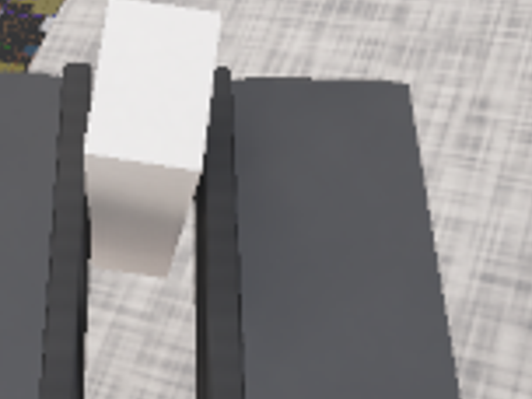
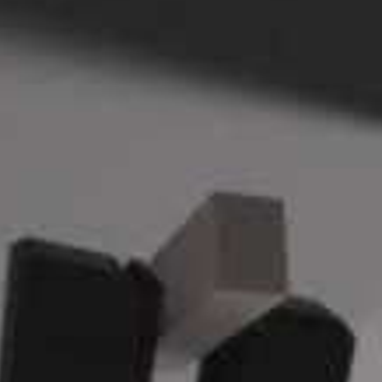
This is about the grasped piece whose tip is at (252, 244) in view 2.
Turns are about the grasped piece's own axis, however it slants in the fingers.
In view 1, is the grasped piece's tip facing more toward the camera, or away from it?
Away
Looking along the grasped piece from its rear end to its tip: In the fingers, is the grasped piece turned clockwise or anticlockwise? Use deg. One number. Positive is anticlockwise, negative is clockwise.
-7
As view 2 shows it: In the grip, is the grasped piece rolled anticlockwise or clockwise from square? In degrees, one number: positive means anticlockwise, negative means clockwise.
7
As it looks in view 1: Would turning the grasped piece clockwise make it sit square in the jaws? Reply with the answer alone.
No
